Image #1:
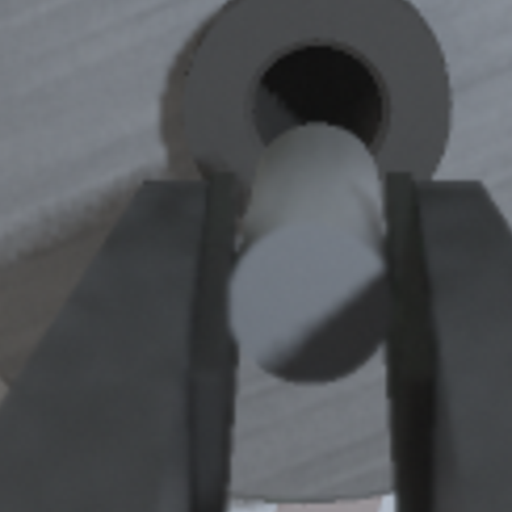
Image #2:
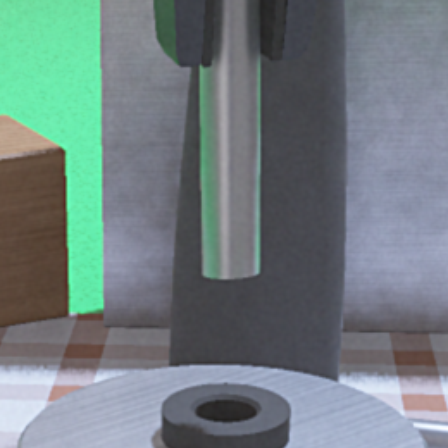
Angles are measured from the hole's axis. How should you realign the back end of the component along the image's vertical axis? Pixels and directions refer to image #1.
Tilt it down
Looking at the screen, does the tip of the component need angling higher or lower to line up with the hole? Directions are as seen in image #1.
Higher
